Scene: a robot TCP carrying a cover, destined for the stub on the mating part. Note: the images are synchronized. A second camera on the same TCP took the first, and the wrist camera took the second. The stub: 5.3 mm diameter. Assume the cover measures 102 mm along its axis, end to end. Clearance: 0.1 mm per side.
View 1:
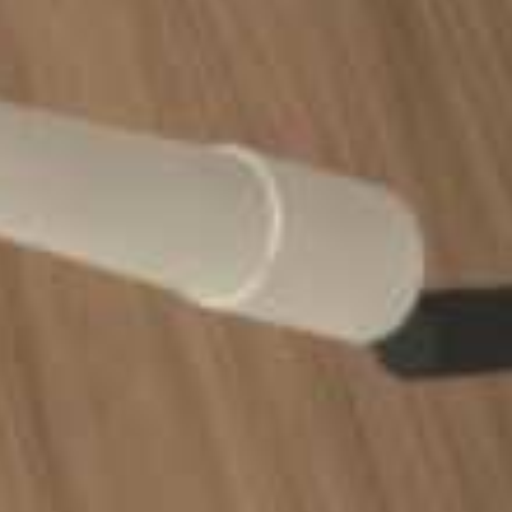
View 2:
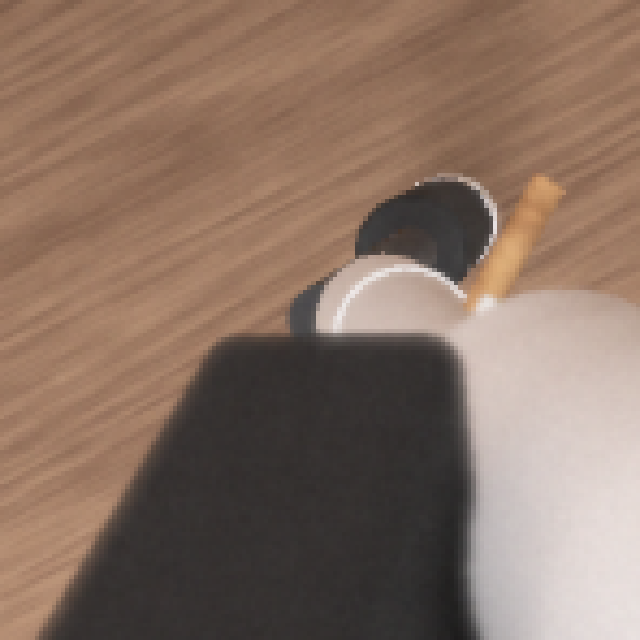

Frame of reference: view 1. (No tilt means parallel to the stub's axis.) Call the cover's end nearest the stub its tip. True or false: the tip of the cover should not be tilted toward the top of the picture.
False

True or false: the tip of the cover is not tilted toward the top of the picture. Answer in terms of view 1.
True
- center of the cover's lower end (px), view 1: [363, 263]
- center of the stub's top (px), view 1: [401, 337]
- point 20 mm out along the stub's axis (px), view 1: [134, 358]
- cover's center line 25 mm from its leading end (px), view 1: [32, 176]
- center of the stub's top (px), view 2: [324, 320]
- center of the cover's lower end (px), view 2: [383, 320]
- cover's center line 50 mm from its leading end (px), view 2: [526, 432]
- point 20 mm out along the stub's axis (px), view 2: [276, 358]
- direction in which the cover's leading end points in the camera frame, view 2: [-0.32, -0.13, 0.94]
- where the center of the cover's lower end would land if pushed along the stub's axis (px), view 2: [388, 315]
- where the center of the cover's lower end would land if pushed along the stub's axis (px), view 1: [398, 261]

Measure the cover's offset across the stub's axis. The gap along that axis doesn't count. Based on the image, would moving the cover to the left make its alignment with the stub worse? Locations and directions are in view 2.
No

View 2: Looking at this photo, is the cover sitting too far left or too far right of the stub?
It's sitting too far right.
